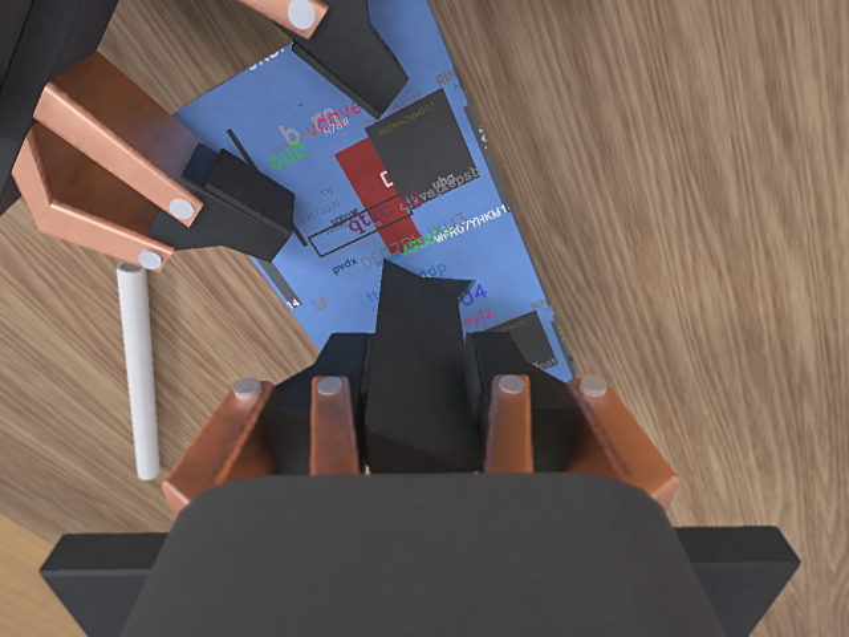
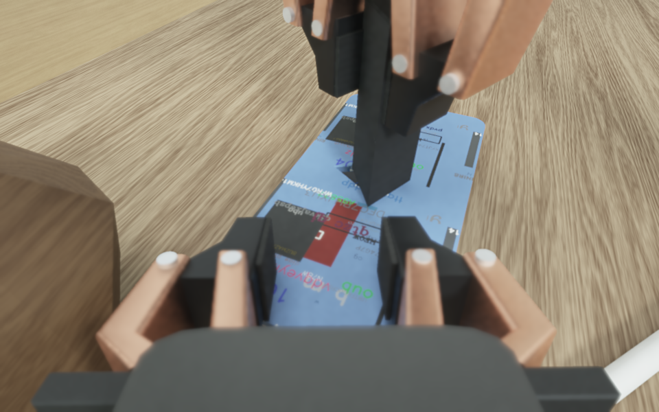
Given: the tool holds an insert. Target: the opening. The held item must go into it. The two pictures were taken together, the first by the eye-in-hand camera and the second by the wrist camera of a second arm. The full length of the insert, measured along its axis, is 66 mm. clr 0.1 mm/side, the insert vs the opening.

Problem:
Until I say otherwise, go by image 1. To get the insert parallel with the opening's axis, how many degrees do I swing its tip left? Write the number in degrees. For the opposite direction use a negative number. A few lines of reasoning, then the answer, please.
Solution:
Tip at [409, 294]
50 mm back along its center line: [408, 413]
If it were straight, that would be at [406, 412]
The difference has a component of 1.1 px right
At about 4.72 px/mm, that's 1.1 / 4.72 = 0.2 mm
Its back end leans asin(0.2 / 50) = 0° that way
Answer: 0
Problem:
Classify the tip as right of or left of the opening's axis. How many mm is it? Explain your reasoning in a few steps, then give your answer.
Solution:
Tip at [409, 294], opening at [433, 299]
Gap along the axis ≈ 0.2 mm
Pushed straight in, it lands at [409, 293]
Its miss has a component of 23.8 px left
Scale that way ≈ 3.33 px/mm
Offset = 23.8 / 3.33 = 7.1 mm
Answer: 7.1 mm left
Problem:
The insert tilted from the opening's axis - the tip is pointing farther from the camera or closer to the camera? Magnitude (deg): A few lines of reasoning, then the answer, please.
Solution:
Tip at [409, 294]
50 mm back along its center line: [408, 413]
If it were straight, that would be at [406, 412]
The difference has a component of 1.0 px farther from the camera
At about 3.48 px/mm, that's 1.0 / 3.48 = 0.3 mm
Its back end leans asin(0.3 / 50) = 0° that way
Answer: 0 degrees
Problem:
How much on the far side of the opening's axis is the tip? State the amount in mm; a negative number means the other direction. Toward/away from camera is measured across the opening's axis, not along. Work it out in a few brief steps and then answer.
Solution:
Image 1: tip at [409, 294], opening at [433, 299]
Image 2: tip at [376, 185], opening at [367, 175]
Let g be the gap along the axis, d the offset away from image 1's camera, and s the offset to the right in image 1
s ≈ -7.1 mm
In image 1 it looks -2.1 mm out along the axis: 0.51 g + 0.86 d + 0.04 s = -2.1
In image 2 it looks -3.7 mm out along the axis: 0.78 g + 0.48 d + 0.4 s = -3.7
Solving: g = 0.3 mm, d = -2.3 mm
Answer: -2.3
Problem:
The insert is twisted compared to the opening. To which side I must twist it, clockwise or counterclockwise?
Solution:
Counterclockwise
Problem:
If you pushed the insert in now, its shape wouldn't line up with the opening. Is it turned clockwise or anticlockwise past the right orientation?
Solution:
It's turned clockwise past it.
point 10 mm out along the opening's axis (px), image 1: [434, 317]
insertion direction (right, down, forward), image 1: [-0.01, -0.54, 0.84]
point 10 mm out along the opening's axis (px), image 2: [369, 155]
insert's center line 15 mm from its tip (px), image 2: [380, 155]
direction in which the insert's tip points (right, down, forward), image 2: [-0.02, 0.73, 0.69]
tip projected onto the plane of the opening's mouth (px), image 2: [376, 186]
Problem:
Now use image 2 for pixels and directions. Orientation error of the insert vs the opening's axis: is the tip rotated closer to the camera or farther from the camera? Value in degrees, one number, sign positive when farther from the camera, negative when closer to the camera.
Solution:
0
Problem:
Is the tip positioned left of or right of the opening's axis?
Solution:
right
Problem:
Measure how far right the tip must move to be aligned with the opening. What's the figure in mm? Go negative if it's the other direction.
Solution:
-4.2
